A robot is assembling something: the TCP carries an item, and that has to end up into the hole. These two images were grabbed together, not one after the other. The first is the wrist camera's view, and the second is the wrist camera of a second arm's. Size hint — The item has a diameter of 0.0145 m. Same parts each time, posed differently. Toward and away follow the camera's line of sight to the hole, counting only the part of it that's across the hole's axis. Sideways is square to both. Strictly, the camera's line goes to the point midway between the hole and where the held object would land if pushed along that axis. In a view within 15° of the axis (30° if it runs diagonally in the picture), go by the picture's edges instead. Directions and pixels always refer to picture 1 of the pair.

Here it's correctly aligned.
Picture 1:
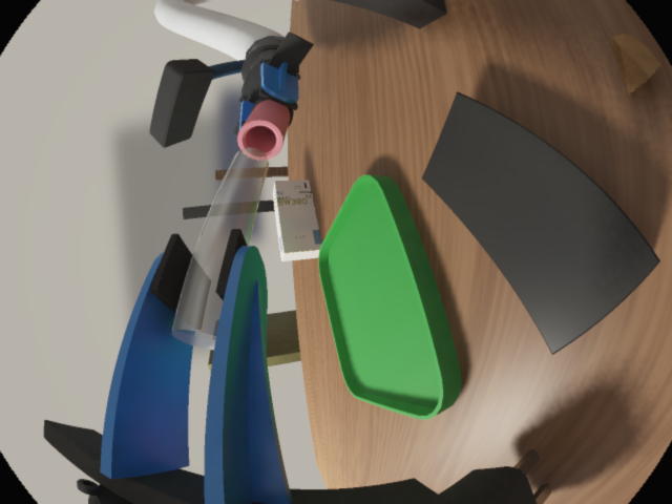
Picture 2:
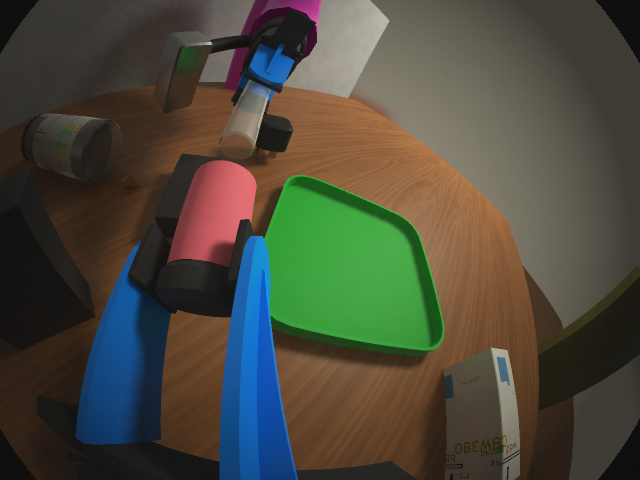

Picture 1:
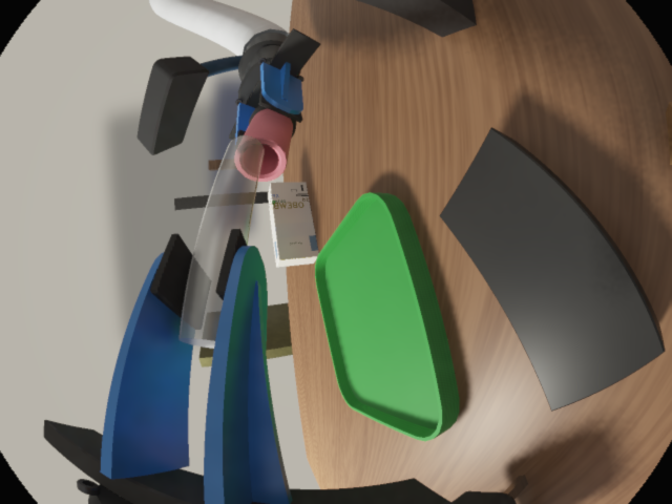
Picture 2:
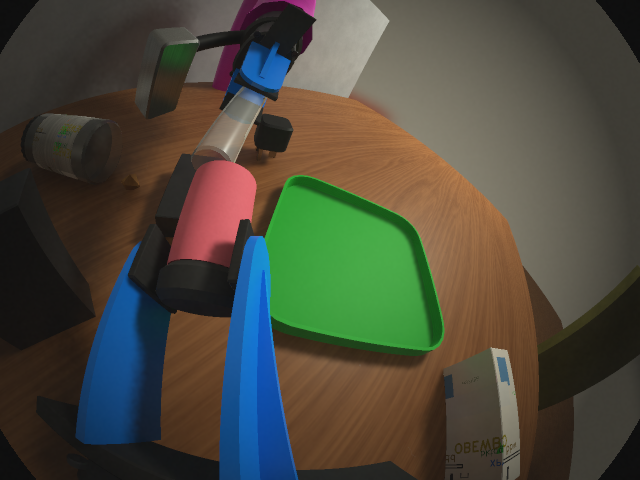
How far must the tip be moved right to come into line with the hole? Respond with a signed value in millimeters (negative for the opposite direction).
7.0
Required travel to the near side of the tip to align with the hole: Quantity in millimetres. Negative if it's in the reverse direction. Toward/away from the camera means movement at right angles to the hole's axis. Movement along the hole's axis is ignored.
-4.4
